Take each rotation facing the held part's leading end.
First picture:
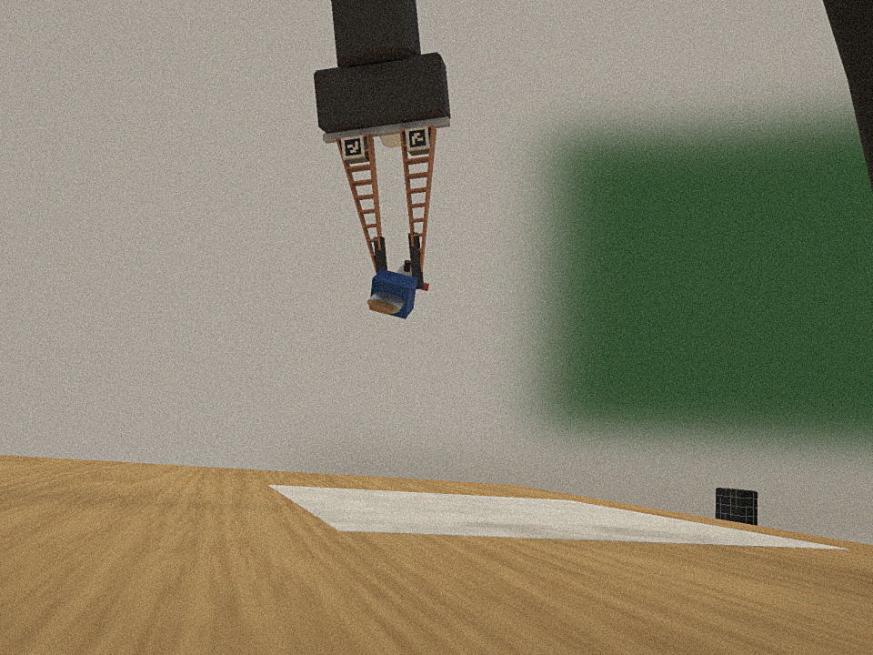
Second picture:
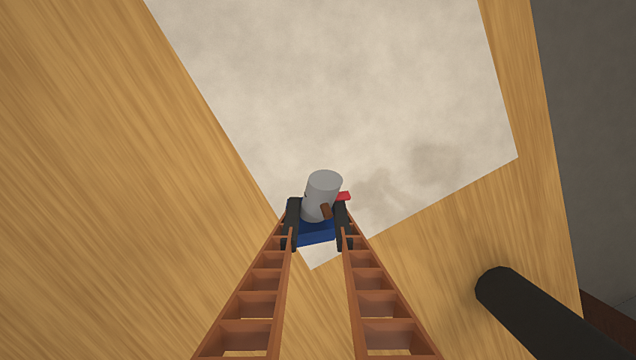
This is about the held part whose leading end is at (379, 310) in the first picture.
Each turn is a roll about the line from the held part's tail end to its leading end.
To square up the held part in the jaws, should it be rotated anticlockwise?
Yes
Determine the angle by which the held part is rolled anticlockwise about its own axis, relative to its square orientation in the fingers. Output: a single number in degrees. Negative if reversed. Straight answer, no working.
-17
